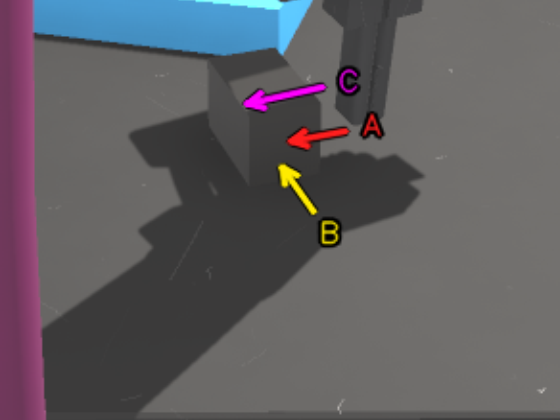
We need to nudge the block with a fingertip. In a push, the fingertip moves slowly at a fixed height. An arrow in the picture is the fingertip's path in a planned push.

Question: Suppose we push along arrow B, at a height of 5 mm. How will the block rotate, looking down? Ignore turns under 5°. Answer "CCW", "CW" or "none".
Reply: none

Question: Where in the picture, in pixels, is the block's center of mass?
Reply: (262, 114)

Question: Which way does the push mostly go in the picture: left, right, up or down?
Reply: up

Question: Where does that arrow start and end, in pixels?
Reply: From (313, 211) to (282, 167)
